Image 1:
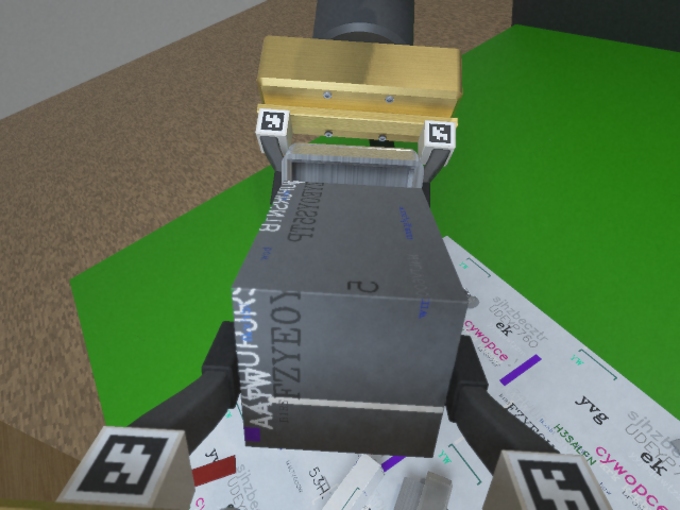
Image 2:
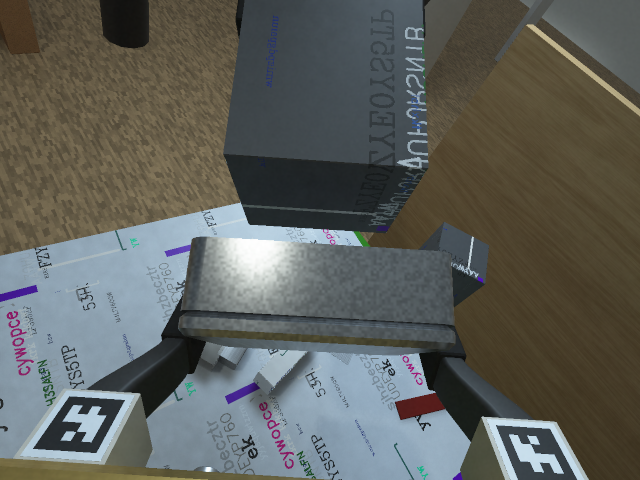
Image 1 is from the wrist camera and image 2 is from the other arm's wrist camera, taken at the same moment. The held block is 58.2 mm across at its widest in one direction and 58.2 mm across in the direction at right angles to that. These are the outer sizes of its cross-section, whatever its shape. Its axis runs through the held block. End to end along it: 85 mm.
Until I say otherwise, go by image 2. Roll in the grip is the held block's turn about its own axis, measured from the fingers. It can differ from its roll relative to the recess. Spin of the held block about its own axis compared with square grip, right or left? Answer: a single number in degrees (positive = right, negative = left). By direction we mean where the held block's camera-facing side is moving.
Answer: 0
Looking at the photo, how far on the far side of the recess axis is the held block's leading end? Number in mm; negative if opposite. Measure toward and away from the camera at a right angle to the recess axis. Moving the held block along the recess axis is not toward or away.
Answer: -0.2
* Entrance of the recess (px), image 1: (349, 223)
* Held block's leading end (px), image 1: (348, 245)
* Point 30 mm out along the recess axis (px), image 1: (348, 250)
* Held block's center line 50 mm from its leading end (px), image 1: (346, 309)
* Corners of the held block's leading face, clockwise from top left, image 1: (283, 180), (421, 187), (405, 302), (285, 295)
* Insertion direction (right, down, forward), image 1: [0.03, -0.47, 0.88]
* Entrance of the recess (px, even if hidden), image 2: (317, 273)
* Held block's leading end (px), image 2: (321, 202)
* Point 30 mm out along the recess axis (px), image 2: (322, 191)
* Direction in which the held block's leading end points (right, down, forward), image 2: [-0.05, 0.95, -0.30]
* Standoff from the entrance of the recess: 25.6 mm
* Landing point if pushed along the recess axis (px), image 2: (317, 273)
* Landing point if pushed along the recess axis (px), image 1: (349, 223)
